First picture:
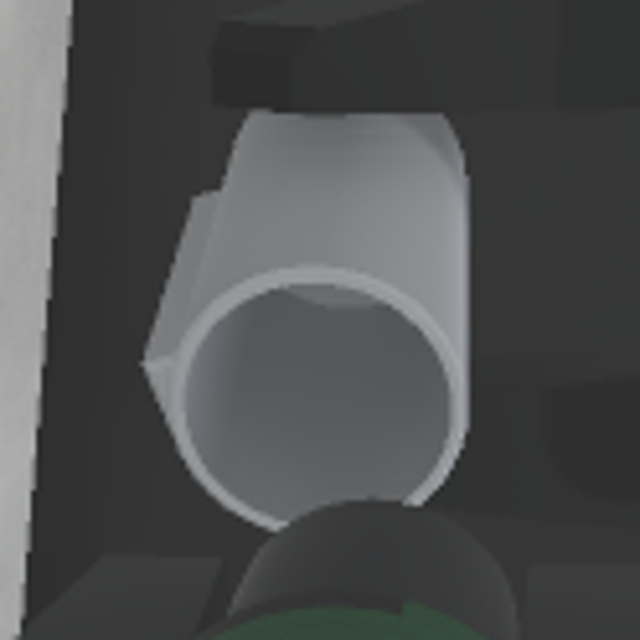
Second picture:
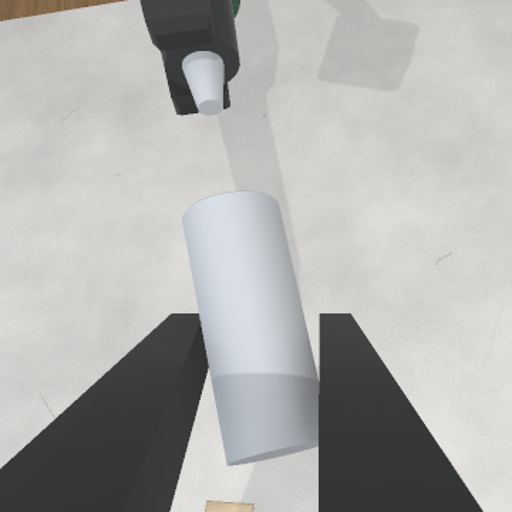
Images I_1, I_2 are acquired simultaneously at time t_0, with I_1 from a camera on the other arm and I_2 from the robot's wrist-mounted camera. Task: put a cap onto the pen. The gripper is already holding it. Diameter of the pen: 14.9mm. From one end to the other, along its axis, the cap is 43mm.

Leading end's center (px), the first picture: [318, 408]
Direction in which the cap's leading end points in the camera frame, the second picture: [-0.23, -0.94, 0.23]
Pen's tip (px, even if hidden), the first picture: [393, 543]
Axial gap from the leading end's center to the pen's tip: 18 mm

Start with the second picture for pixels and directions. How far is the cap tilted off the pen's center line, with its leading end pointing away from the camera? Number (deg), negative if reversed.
-3

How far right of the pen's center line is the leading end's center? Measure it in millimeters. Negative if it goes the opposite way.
0

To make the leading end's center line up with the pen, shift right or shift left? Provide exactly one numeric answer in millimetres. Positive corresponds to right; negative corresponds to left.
0
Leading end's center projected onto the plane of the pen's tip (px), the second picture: [215, 126]
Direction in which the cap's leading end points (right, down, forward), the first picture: [0.12, 0.44, -0.89]
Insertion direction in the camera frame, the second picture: [-0.23, -0.93, 0.29]
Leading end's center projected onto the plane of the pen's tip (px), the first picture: [279, 541]
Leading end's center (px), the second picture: [231, 213]

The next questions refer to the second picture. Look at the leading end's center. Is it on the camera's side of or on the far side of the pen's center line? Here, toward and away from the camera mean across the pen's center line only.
Far side

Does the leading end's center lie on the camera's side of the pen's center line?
No
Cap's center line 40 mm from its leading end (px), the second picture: [276, 434]
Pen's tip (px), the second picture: [210, 107]
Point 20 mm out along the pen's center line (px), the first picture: [421, 398]
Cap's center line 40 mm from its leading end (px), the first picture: [347, 193]

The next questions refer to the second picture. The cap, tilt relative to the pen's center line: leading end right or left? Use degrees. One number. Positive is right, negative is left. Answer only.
-1
